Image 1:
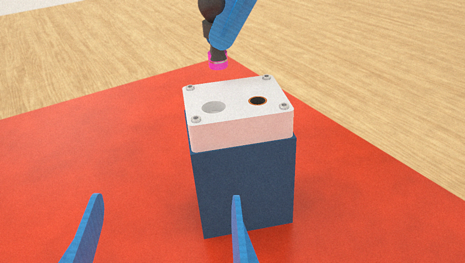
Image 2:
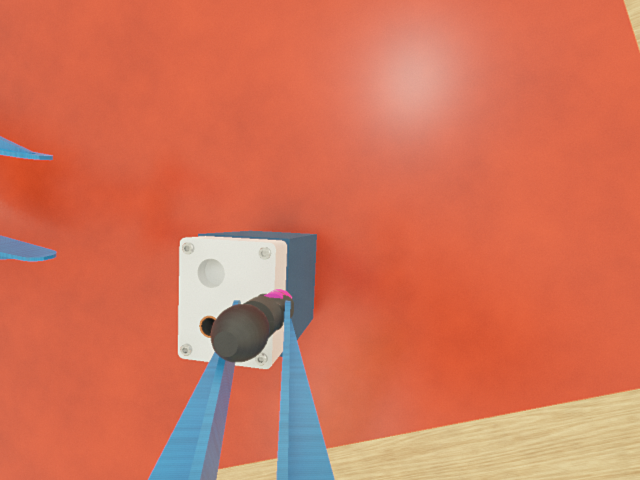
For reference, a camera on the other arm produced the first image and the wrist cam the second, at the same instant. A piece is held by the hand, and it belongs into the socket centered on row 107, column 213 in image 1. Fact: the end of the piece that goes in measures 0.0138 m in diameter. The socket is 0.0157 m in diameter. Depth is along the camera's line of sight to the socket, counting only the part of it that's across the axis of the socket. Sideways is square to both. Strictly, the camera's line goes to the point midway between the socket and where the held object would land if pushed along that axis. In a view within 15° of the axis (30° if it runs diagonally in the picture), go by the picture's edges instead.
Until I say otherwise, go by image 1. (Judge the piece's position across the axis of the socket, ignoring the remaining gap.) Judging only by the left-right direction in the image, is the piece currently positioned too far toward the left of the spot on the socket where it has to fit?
No
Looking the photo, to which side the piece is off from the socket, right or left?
Right
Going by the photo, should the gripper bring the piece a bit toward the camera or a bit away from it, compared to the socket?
A bit toward the camera, 42 mm.
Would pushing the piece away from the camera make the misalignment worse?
Yes
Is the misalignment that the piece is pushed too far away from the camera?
Yes
